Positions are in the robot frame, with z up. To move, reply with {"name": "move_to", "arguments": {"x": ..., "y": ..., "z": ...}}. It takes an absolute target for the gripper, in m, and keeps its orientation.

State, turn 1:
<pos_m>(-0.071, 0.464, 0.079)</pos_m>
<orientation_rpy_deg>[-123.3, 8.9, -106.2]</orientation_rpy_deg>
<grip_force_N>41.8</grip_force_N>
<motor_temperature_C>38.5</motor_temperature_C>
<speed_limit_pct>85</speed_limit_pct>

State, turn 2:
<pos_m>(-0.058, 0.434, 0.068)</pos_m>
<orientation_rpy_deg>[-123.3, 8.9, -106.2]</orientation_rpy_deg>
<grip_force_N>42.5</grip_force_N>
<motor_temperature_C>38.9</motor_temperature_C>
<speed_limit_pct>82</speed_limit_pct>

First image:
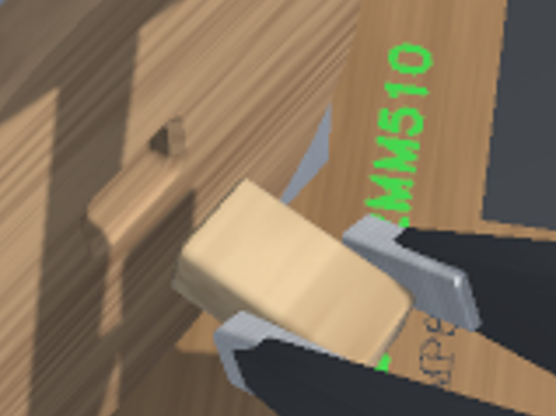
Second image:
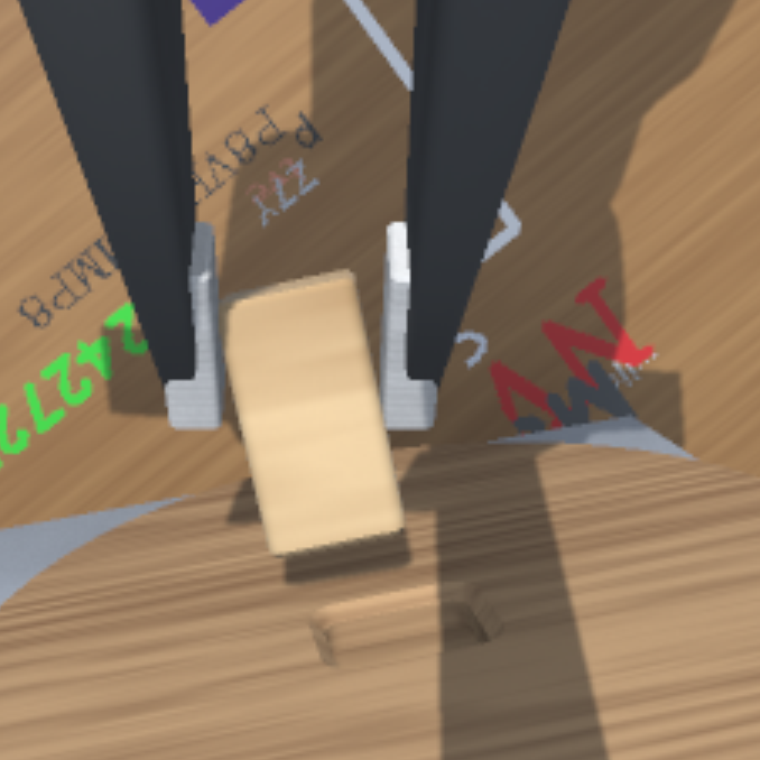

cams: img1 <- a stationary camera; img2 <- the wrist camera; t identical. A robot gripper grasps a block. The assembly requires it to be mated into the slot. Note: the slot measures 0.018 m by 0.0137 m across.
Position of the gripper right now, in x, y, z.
(-0.058, 0.434, 0.068)

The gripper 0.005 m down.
{"name": "move_to", "arguments": {"x": -0.058, "y": 0.434, "z": 0.063}}
